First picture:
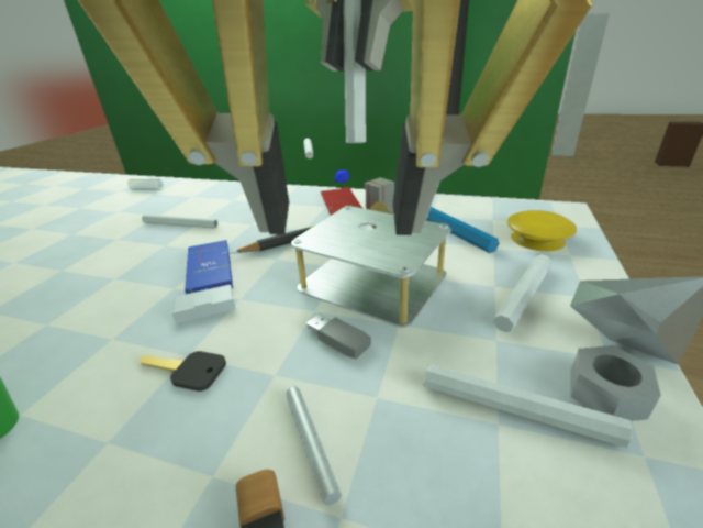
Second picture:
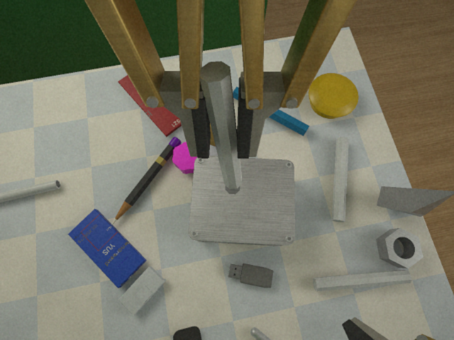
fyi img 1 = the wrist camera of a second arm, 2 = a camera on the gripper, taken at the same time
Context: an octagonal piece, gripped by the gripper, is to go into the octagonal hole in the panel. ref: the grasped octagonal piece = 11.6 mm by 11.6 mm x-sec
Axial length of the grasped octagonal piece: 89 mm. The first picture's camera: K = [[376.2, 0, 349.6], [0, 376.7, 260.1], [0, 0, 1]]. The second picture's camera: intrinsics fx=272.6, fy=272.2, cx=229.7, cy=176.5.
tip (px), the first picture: (355, 142)
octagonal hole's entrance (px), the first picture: (367, 226)
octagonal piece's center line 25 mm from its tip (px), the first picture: (355, 99)
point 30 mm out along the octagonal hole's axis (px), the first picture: (366, 188)
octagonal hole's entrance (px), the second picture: (232, 186)
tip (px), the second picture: (233, 181)
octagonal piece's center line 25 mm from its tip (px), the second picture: (229, 161)
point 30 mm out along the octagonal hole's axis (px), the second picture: (233, 178)
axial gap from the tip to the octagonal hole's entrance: 64.0 mm
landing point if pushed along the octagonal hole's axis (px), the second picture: (231, 199)
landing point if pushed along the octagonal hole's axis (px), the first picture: (359, 232)
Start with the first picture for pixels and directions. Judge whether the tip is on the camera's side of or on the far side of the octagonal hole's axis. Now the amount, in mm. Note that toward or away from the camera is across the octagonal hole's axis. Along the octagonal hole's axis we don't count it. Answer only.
9.4 mm to the camera's side
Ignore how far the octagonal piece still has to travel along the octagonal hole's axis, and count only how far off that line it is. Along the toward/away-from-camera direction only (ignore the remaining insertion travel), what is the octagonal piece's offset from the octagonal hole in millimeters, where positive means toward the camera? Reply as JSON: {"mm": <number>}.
{"mm": 9.4}
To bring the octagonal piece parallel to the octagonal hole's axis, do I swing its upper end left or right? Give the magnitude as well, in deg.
1° left
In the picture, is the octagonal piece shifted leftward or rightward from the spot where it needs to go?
It's shifted leftward.
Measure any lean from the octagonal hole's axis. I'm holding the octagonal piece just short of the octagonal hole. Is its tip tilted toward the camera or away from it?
Toward the camera.
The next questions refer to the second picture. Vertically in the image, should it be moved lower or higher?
Higher
